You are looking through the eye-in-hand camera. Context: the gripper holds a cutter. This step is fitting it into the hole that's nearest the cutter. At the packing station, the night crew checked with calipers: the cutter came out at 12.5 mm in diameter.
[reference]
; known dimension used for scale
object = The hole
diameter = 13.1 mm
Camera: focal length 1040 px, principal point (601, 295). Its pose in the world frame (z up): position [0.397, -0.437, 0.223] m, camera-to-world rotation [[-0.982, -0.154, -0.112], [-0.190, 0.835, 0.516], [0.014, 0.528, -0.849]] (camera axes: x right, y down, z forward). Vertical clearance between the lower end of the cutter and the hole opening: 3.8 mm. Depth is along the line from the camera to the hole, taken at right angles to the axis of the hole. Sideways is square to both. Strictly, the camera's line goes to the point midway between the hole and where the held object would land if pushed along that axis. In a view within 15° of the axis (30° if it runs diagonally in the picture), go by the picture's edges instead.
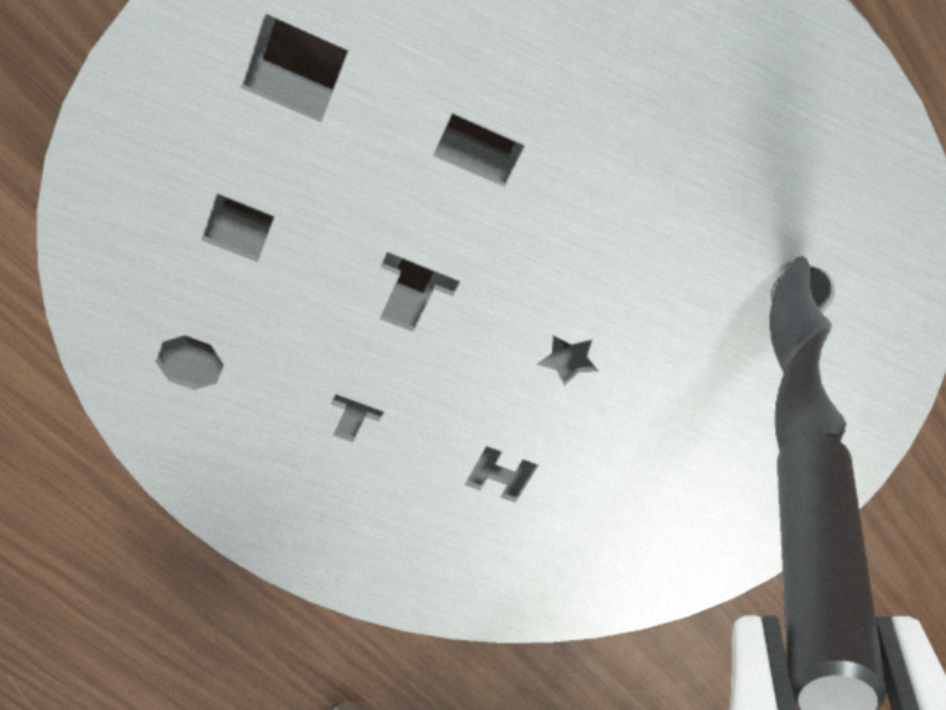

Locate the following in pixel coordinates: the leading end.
(796, 280)
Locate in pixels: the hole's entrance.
(802, 293)
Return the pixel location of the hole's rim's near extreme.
(794, 269)
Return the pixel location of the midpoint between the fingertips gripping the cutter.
(824, 624)
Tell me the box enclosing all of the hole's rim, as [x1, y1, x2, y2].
[773, 267, 832, 317]
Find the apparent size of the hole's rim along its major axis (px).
59 px
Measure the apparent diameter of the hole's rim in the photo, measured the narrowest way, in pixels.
49 px
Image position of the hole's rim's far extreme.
(810, 315)
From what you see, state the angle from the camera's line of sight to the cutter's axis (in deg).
31 deg
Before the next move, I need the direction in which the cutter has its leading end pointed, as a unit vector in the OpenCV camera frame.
[0.11, -0.52, 0.85]
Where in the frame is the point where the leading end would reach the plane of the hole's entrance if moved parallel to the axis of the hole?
(793, 271)
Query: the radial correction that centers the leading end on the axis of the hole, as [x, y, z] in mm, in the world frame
[-3.7, 4.9, 0.0]
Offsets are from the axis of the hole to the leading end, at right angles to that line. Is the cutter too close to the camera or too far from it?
Too close
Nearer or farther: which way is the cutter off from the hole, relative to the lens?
Nearer
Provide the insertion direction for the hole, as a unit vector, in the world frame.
[0.00, 0.00, -1.00]
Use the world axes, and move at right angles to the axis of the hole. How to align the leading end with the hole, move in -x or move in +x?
-x
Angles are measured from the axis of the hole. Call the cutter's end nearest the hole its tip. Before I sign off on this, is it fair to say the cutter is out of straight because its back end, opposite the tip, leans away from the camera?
No
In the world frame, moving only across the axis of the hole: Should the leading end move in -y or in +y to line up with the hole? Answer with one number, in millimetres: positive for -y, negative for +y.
-5
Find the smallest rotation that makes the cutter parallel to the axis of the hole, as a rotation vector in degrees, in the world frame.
[1, -7, 0]
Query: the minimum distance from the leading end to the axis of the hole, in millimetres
6 mm
